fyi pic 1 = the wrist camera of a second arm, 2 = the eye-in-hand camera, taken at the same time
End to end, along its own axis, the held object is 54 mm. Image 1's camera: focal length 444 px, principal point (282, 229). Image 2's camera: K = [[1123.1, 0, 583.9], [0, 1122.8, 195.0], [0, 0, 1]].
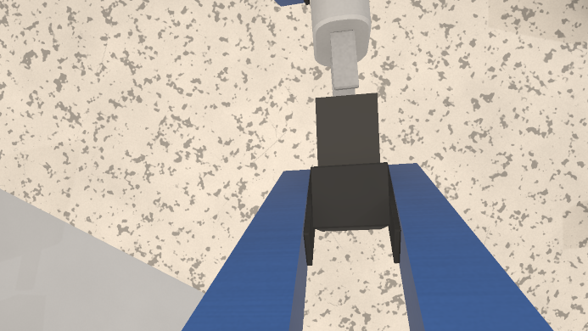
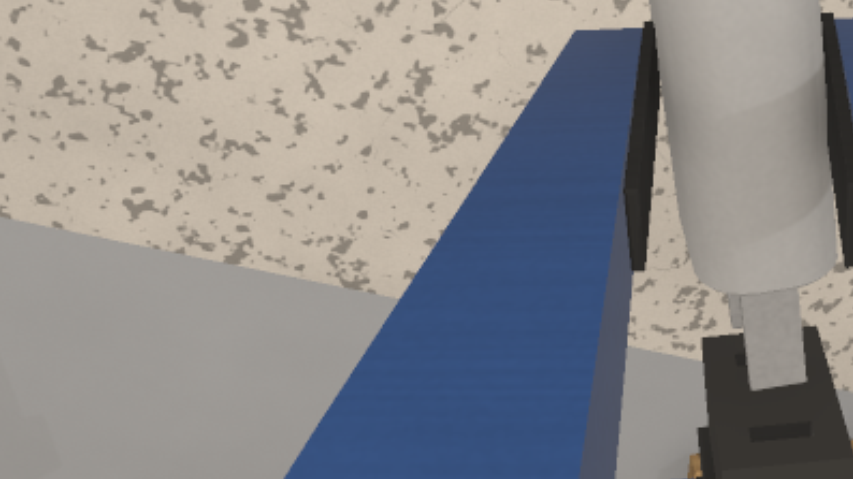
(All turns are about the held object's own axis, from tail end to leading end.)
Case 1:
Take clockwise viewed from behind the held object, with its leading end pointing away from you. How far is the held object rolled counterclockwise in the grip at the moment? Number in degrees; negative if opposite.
9
